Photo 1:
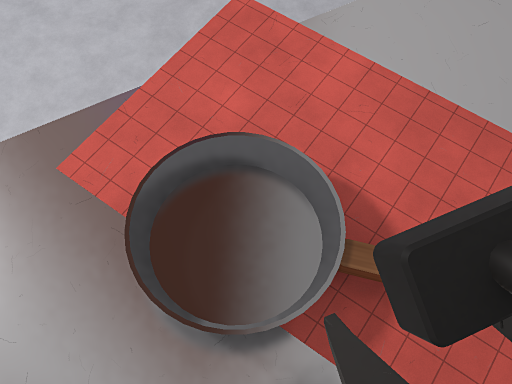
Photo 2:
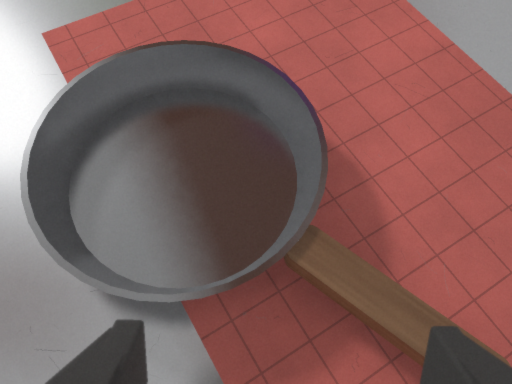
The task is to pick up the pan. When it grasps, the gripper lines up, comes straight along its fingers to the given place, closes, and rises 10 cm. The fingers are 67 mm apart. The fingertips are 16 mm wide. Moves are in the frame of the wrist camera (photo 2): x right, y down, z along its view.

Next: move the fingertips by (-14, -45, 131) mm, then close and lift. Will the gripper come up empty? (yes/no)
yes

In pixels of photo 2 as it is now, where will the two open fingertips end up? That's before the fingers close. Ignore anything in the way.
(184, 179) and (302, 182)
